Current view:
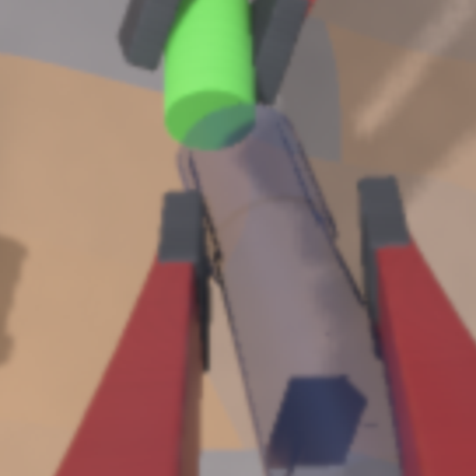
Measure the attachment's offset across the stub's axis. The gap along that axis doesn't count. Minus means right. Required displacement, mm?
4 mm
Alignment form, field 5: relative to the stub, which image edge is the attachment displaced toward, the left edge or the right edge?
Right edge
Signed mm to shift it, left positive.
4 mm
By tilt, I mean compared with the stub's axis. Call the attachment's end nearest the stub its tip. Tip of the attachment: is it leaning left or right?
Left.
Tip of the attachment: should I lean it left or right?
Right.
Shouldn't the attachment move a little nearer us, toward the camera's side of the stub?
Yes
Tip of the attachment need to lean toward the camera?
Yes
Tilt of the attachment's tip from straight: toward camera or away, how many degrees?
Away, 10°
